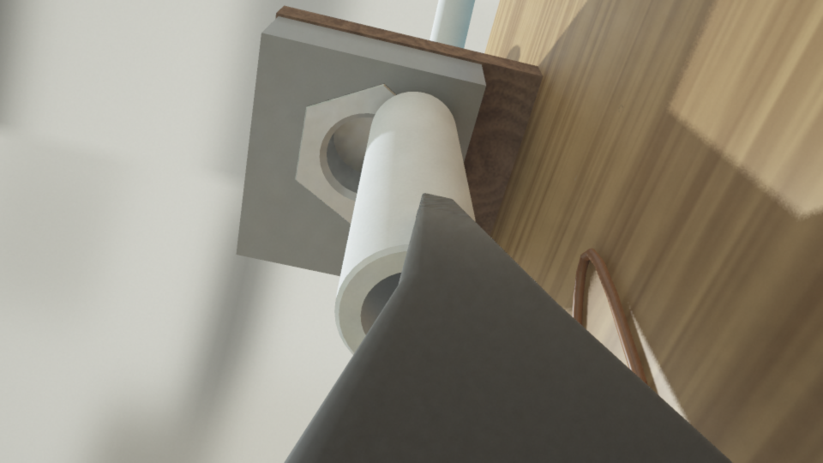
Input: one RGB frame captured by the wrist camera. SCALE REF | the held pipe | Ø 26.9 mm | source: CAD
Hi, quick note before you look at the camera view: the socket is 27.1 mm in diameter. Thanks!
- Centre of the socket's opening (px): [367, 159]
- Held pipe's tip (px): [413, 134]
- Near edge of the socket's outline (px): [373, 120]
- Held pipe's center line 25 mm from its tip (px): [413, 161]
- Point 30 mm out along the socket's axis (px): [358, 201]
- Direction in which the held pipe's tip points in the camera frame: [0.01, -0.43, 0.90]
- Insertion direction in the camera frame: [0.04, -0.49, 0.87]
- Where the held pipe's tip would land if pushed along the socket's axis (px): [413, 133]
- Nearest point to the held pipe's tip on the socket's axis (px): [367, 161]
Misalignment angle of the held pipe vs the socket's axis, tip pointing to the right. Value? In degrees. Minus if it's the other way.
-1.1
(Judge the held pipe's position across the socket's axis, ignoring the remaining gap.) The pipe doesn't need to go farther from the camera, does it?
Yes, it does.
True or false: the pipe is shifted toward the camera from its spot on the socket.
True
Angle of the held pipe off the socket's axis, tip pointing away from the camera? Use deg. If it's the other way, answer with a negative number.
4.1
